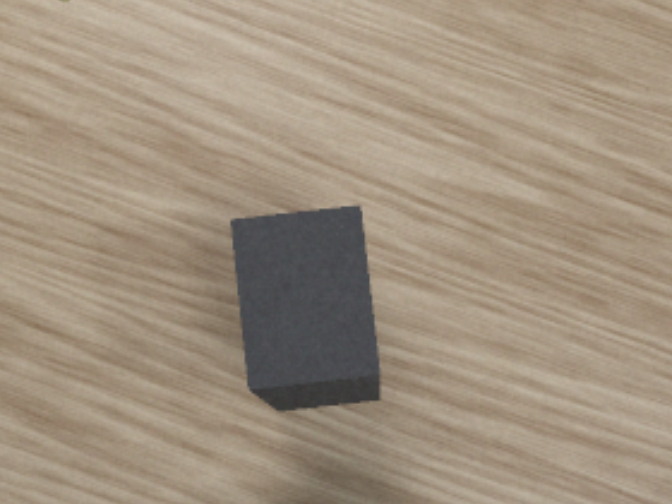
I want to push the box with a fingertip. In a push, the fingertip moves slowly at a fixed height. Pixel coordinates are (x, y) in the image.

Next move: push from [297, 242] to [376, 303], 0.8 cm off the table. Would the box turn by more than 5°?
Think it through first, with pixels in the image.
In the image, it goes mostly right.
The center of mass is at [314, 321]. Projected to the push's height, it's at [320, 337].
The push's line passes above the center of mass.
Pushing right, above the center of mass, turns it clockwise.
Answer: Yes.
